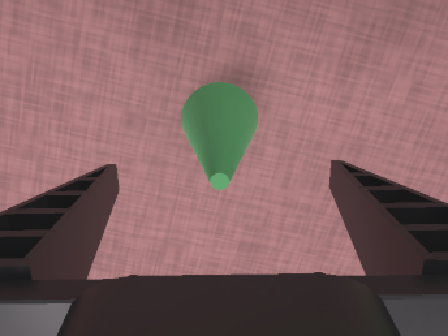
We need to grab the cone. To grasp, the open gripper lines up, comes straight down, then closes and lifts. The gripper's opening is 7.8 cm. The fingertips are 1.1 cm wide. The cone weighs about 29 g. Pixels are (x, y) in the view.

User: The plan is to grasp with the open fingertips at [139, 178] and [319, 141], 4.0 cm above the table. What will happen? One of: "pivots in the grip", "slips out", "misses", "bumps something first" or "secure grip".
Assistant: secure grip
